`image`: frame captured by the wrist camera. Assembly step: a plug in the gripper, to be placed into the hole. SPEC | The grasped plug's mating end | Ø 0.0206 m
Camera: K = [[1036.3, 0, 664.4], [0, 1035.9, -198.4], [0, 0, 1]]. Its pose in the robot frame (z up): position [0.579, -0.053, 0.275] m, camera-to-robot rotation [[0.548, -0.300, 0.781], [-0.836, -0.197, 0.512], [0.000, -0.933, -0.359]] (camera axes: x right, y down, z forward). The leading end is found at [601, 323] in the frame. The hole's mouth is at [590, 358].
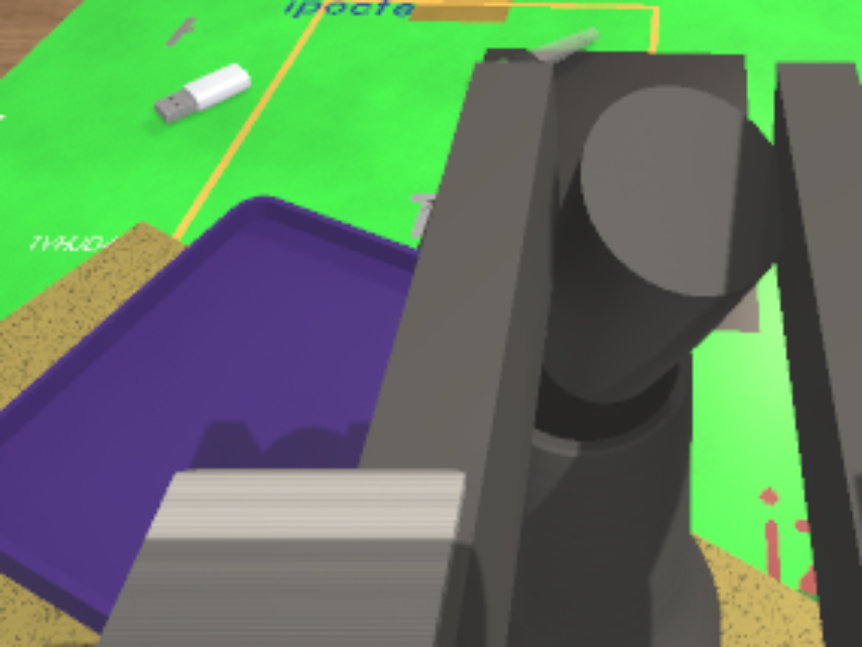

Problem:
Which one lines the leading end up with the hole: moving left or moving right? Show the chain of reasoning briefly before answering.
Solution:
Leading end at [601, 323], hole at [590, 358]
Gap along the axis ≈ 3.9 mm
Pushed straight in, it lands at [602, 348]
Its miss has a component of 12.0 px right
Scale that way ≈ 8.38 px/mm
Offset = 12.0 / 8.38 = 1.4 mm
Final answer: Left

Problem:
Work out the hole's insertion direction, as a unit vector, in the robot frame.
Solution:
[0.00, 0.00, -1.00]

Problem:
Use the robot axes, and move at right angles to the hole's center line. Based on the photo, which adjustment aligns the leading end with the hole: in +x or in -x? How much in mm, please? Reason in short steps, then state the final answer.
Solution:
Move right ≈ -1.4 mm, along [0.62, -0.78, 0.00]
Move away from the camera ≈ -1.3 mm, along [0.78, 0.62, 0.00]
x: -1.4 × 0.62 + -1.3 × 0.78 = -1.9 mm
Final answer: -x, 1.9 mm

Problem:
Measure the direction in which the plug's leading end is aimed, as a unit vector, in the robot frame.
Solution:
[0.12, 0.42, -0.90]

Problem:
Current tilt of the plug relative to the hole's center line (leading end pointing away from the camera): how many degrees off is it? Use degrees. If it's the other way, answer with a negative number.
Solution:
21

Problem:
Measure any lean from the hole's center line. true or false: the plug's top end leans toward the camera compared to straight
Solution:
true

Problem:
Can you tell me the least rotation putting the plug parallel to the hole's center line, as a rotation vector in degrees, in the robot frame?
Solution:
[-25, 7, 0]
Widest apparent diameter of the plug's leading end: 154 px
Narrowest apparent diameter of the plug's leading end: 138 px
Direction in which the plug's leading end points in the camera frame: [-0.29, 0.72, 0.63]
